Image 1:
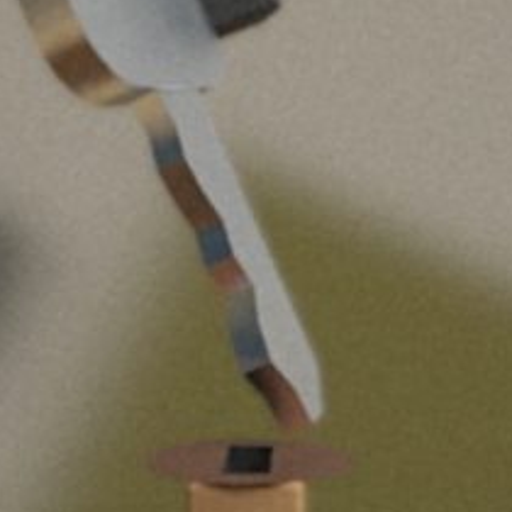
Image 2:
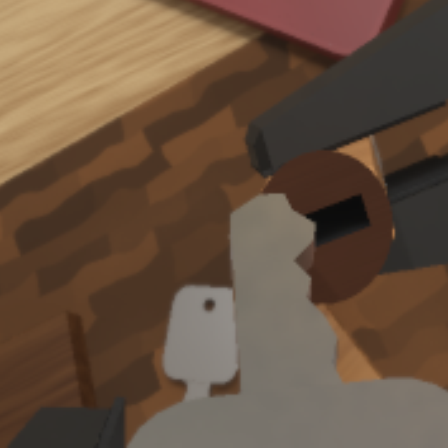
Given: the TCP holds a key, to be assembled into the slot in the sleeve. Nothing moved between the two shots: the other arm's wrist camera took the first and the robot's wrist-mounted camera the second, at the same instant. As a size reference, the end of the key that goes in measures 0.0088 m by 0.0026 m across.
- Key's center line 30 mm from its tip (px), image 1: (151, 67)
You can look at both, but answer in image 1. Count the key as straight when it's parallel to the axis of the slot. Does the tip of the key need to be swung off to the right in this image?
No.
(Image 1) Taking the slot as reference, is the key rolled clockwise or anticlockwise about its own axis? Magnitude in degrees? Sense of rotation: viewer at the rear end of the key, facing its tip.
Clockwise, 18.4 degrees
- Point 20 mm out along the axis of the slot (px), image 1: (250, 178)
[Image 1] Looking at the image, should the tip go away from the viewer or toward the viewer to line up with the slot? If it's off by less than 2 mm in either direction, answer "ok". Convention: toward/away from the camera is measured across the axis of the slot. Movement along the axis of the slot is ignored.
Toward
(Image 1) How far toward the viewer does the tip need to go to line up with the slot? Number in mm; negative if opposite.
4.5
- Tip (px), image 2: (270, 205)
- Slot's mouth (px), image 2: (323, 225)
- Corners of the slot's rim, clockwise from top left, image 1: (229, 446), (273, 446), (270, 475), (220, 475)
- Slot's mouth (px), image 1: (248, 459)
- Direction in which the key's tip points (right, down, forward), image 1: [0.41, 0.90, -0.15]
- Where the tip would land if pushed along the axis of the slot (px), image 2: (271, 202)
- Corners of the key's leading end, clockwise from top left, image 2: (258, 194), (283, 192), (283, 216), (258, 218)
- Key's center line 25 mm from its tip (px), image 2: (293, 385)
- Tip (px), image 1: (303, 424)
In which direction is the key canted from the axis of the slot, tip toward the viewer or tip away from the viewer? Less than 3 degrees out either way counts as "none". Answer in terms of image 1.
none
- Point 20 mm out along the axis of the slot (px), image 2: (318, 273)
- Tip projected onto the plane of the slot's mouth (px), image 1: (303, 447)
